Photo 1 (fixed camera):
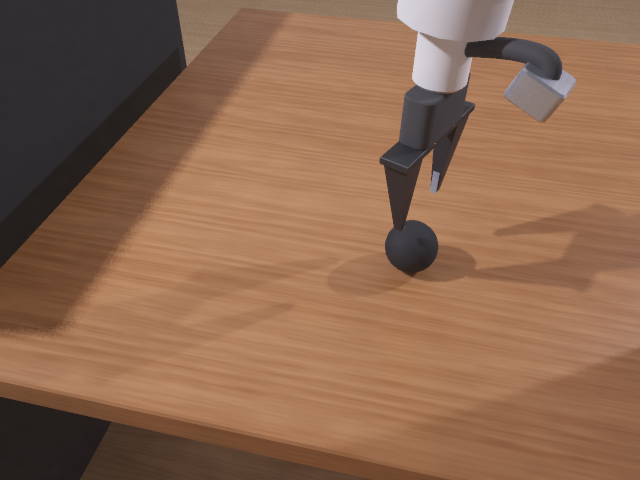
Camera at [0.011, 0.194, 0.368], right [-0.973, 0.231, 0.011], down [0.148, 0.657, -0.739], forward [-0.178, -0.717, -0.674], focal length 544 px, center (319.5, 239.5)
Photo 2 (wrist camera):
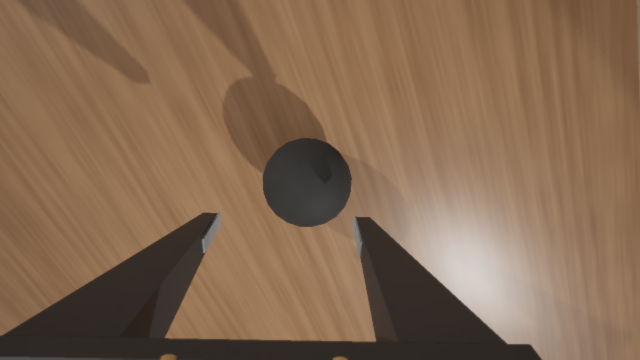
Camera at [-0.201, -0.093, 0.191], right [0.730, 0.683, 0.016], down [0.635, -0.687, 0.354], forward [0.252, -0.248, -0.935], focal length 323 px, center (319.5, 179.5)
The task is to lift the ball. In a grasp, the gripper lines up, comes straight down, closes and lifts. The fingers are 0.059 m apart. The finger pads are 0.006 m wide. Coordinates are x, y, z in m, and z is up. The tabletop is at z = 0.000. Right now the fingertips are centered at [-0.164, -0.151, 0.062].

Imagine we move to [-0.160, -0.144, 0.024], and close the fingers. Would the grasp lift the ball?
Yes.
